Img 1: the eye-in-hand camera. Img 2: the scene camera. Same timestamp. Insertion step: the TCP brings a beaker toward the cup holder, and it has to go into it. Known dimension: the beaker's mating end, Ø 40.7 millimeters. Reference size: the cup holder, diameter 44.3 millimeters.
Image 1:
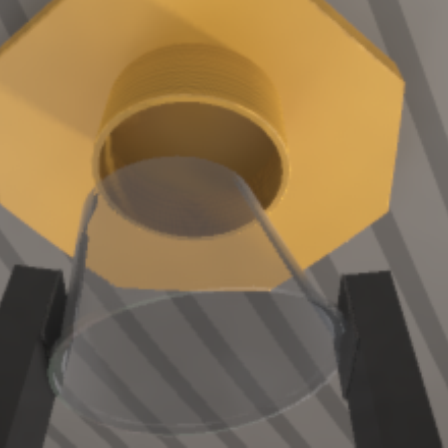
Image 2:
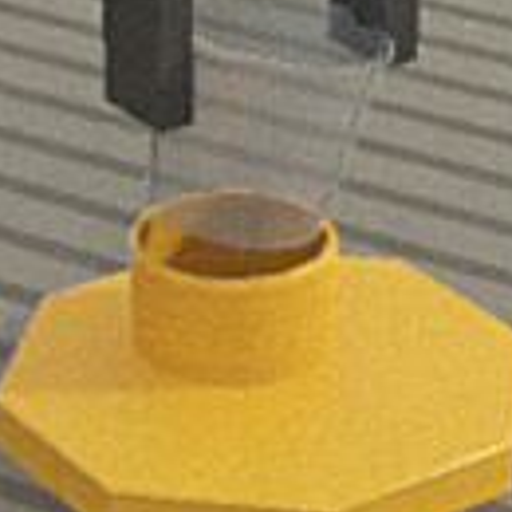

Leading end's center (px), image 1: (168,218)
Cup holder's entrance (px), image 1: (190,174)
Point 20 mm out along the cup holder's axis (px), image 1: (186,227)
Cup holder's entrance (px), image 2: (233,235)
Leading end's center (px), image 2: (233,211)
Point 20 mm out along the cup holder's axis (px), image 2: (233,157)
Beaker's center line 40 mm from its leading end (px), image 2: (267,48)
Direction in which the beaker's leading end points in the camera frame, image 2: [-0.20, 0.91, 0.36]
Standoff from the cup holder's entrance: 10.1 mm
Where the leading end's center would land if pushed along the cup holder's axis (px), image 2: (233,250)
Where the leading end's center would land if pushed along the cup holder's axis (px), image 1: (171,193)
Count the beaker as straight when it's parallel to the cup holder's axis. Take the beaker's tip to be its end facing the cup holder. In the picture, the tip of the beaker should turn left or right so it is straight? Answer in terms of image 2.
right
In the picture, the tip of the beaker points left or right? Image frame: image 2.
left
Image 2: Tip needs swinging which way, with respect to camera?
Away from the camera.
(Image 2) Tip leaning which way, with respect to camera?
Toward the camera.
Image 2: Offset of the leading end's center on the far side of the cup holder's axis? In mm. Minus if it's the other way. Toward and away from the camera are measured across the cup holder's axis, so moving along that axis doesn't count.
-8.0
